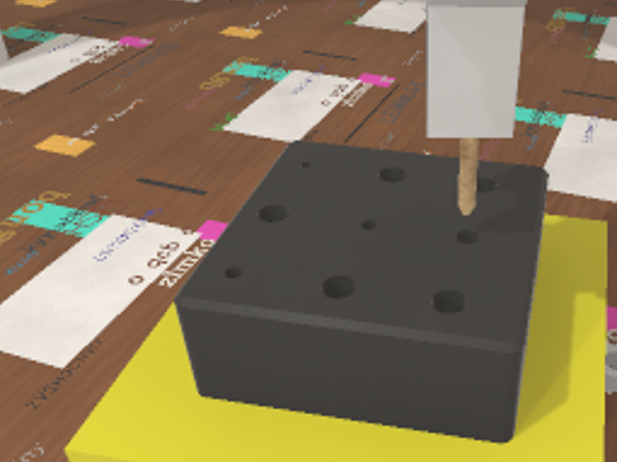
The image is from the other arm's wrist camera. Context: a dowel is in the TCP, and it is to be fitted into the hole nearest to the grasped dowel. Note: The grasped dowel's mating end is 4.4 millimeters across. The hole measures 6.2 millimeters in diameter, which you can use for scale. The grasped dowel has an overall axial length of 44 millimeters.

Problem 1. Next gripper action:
It's lined up and straight, so guide it straight in.
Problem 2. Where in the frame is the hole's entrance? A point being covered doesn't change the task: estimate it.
(467, 236)
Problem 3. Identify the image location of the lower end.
(466, 213)
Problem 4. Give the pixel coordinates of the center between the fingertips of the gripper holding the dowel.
(467, 111)
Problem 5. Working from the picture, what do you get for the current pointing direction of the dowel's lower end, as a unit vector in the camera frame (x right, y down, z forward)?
[-0.03, 0.80, 0.60]
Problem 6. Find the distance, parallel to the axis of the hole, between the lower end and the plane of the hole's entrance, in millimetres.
7 mm
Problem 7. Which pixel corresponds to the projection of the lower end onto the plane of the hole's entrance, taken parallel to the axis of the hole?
(465, 236)
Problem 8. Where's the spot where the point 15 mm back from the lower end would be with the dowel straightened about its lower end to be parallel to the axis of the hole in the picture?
(468, 162)
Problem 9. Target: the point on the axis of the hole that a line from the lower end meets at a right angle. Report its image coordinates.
(468, 213)
